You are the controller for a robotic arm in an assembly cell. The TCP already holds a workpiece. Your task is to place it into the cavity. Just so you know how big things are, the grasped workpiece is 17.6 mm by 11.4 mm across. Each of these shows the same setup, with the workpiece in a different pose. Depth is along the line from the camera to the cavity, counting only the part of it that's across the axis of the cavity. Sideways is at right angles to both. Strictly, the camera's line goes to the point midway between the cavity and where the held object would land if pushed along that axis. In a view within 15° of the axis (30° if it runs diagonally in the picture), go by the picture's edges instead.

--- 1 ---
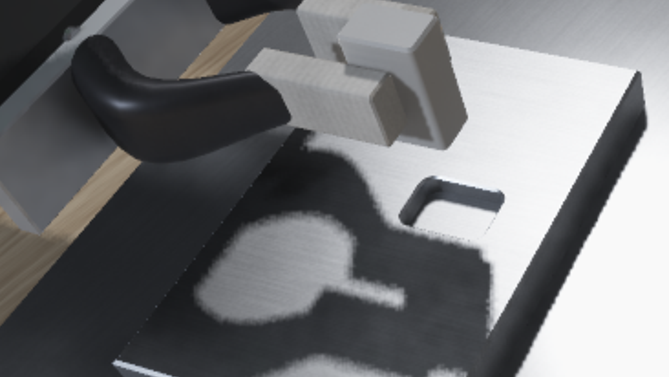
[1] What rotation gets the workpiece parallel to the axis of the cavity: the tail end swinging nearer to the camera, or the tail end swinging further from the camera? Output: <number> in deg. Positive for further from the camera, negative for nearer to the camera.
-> 0
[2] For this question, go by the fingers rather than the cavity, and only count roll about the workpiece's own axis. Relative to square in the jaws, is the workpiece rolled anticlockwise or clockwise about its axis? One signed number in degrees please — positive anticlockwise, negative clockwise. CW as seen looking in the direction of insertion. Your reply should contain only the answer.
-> 0
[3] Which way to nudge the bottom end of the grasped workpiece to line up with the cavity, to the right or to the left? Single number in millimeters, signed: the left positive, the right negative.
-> 0.0
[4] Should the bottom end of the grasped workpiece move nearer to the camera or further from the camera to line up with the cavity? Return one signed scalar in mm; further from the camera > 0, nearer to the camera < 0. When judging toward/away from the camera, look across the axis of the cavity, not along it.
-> 0.0
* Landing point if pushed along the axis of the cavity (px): (452, 206)
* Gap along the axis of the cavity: 24.9 mm

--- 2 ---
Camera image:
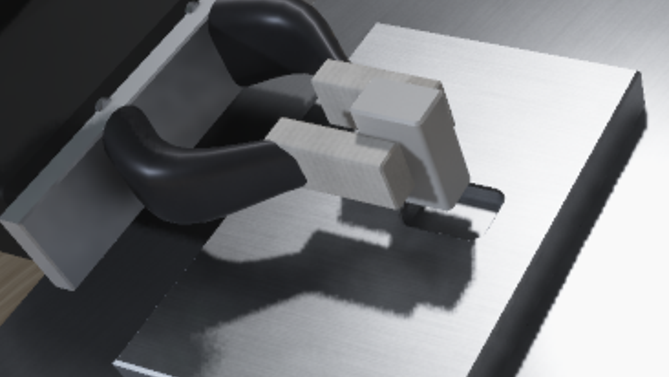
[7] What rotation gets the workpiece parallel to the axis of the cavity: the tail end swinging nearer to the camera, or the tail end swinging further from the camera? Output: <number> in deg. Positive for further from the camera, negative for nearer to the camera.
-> 0
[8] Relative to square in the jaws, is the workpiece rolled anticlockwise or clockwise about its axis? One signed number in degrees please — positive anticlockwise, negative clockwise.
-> 0
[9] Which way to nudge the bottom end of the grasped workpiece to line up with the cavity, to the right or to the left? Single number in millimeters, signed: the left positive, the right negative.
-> -3.4
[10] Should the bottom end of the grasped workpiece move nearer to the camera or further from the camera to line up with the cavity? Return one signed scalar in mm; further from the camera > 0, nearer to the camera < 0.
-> -3.0
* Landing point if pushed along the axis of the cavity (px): (434, 203)
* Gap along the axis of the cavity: 4.9 mm

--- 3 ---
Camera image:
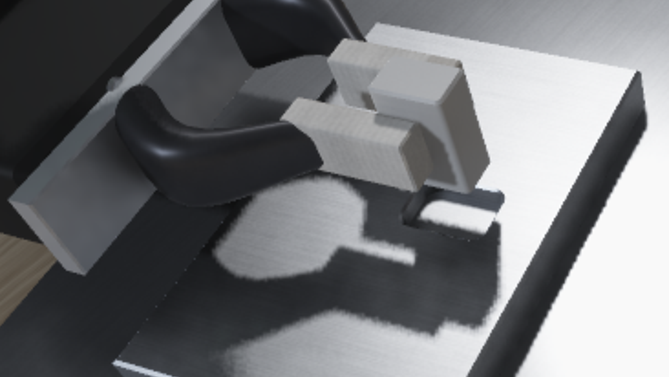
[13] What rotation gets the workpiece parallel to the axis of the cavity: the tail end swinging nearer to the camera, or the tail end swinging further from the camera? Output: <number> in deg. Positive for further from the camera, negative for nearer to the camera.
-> 0
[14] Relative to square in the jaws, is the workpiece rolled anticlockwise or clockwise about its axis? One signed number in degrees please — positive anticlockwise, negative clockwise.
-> 0
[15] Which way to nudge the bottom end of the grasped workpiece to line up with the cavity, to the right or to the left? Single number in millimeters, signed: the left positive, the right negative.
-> +1.8
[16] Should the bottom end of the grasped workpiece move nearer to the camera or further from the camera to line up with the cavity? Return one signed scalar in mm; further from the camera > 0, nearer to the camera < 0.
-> -0.2
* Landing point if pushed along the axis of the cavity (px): (459, 204)
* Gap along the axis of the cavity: 10.9 mm

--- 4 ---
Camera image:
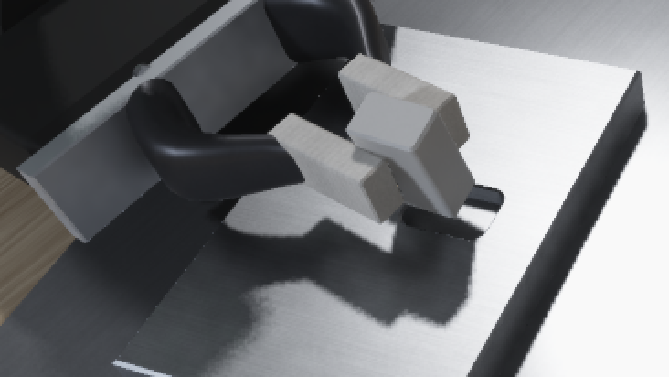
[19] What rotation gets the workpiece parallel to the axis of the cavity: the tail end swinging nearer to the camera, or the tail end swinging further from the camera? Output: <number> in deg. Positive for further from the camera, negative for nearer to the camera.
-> +8
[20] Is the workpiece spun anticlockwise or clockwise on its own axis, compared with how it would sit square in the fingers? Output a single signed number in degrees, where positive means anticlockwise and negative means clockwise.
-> +11
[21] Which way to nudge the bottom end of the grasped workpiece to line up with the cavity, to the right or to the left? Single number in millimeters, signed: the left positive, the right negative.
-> -2.4
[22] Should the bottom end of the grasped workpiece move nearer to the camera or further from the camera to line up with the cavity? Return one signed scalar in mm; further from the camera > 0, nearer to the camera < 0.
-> -2.2
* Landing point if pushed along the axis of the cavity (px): (439, 203)
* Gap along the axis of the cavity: 4.6 mm

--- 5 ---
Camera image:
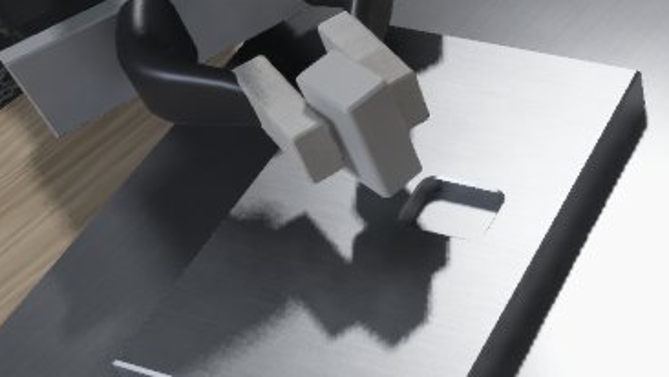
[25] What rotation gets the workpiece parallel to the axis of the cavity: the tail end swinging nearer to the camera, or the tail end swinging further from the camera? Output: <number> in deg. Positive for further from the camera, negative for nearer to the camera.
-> +1
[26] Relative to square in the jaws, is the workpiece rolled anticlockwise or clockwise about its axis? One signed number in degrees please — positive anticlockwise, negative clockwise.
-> +10
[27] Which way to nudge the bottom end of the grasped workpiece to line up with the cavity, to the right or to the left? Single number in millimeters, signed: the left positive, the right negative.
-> -11.6
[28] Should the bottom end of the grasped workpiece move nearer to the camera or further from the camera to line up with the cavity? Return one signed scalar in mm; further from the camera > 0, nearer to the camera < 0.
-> -5.7
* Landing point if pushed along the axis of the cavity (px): (397, 207)
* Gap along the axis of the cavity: 12.8 mm

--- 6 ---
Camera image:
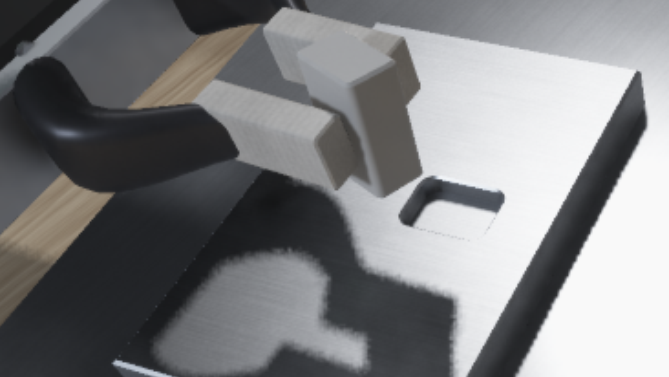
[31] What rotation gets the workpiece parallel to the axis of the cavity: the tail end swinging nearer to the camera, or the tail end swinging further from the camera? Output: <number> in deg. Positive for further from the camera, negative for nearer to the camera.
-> -6
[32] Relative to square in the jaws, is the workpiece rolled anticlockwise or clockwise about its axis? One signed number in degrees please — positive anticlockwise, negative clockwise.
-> -19
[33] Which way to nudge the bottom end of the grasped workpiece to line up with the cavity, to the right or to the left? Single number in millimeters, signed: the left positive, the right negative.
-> -11.9
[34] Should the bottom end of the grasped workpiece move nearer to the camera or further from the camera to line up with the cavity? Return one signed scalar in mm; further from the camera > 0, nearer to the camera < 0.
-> +11.1
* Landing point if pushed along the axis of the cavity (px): (414, 257)
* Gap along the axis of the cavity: 27.7 mm
